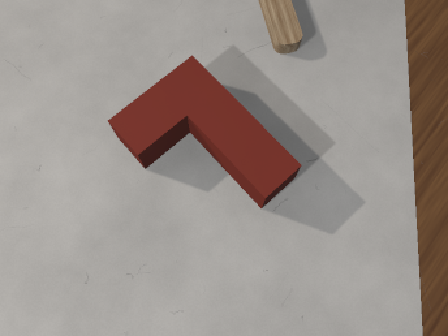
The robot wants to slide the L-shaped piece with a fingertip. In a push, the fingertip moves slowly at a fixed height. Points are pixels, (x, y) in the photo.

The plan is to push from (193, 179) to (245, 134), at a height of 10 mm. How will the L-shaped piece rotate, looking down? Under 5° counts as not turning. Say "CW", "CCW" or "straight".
CCW
